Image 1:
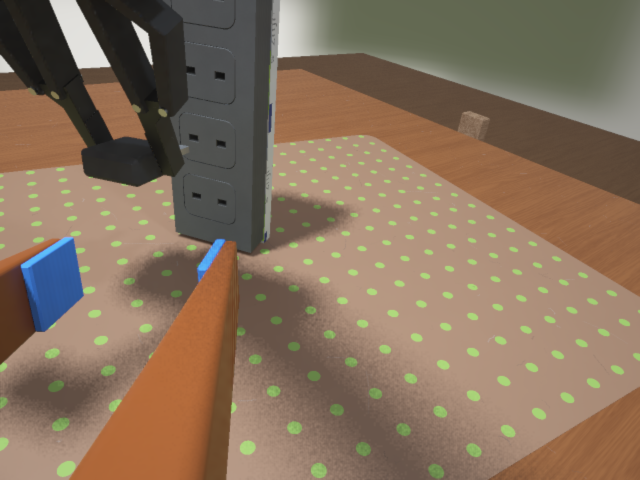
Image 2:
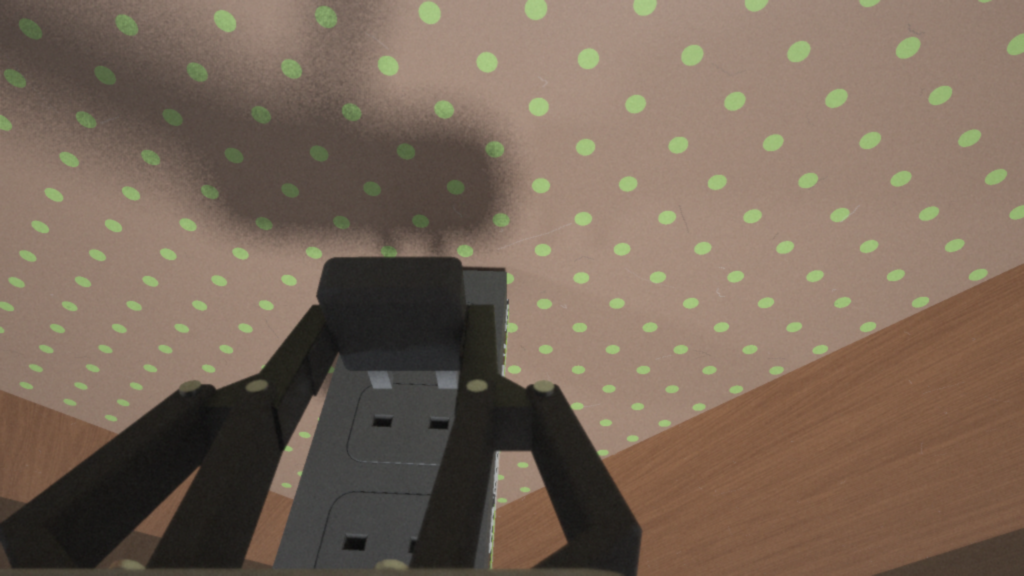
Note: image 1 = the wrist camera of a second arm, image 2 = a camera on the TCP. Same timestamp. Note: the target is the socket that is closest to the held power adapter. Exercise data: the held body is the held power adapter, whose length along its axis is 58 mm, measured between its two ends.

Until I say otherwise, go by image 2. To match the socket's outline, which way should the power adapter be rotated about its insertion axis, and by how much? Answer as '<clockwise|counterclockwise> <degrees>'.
clockwise 3
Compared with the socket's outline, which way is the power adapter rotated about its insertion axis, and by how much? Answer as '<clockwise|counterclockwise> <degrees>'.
counterclockwise 3
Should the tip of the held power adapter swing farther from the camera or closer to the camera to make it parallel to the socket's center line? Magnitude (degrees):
6 deg closer
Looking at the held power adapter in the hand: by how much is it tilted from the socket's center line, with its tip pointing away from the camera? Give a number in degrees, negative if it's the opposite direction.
+6
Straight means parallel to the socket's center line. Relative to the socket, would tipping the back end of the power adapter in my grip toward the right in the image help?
Yes
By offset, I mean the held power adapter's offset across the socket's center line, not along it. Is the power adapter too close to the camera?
Yes.
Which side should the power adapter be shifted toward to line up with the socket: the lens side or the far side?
the far side
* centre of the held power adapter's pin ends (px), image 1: (170, 145)
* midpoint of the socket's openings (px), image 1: (207, 141)
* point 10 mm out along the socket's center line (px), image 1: (199, 145)
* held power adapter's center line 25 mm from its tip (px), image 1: (146, 154)
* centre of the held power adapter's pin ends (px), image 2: (416, 384)
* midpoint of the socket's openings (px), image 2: (410, 421)
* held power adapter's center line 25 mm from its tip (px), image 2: (406, 342)
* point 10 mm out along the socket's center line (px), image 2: (407, 407)
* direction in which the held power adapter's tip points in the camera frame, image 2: [0.00, 0.63, 0.78]
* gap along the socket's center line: 33.8 mm
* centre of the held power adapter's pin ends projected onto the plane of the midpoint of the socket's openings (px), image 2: (426, 436)
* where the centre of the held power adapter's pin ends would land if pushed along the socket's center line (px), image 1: (198, 130)
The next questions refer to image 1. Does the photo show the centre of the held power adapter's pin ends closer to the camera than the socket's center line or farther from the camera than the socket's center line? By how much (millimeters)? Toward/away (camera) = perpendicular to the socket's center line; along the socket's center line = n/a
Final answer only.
2.0 mm farther
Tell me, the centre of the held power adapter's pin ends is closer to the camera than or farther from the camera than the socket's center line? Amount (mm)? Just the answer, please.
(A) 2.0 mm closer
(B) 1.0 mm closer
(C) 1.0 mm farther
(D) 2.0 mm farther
D
